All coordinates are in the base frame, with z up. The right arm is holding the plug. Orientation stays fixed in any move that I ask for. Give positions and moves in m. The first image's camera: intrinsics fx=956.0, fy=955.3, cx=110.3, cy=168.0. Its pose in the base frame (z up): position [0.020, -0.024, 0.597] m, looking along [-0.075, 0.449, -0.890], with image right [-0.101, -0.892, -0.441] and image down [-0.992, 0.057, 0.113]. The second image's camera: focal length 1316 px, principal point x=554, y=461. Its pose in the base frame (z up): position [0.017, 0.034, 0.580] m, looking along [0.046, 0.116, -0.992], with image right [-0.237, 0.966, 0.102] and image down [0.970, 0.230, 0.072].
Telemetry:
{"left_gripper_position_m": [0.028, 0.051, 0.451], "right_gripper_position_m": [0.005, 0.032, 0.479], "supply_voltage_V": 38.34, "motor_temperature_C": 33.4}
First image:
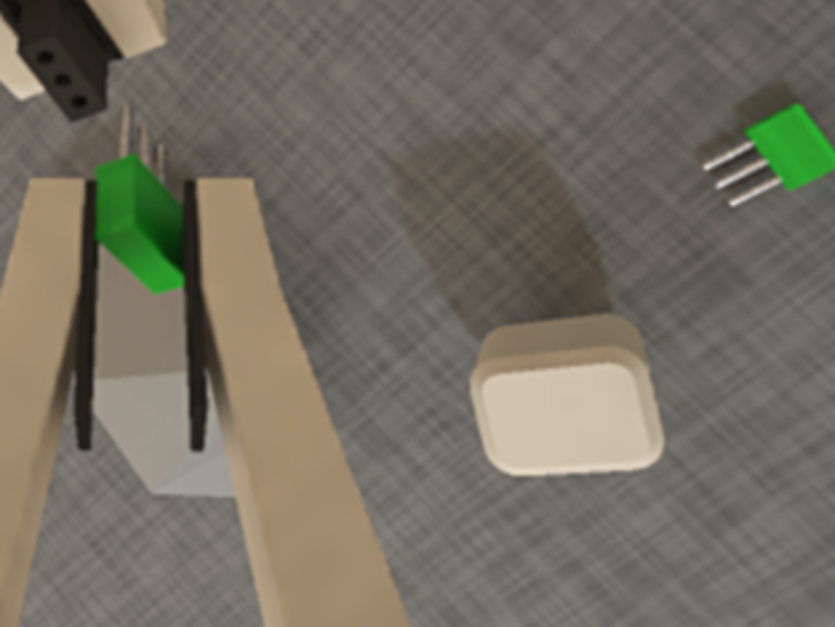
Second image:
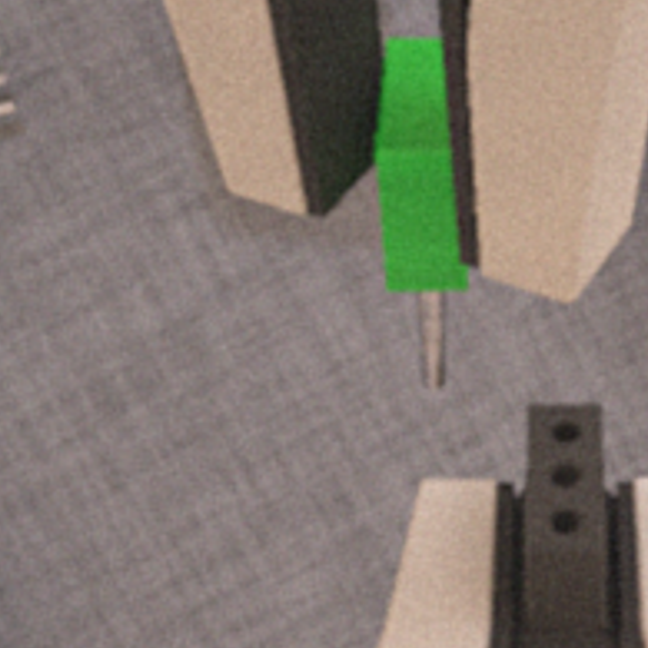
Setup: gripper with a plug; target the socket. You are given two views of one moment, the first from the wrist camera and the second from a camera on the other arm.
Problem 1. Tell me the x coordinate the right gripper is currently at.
0.005 m
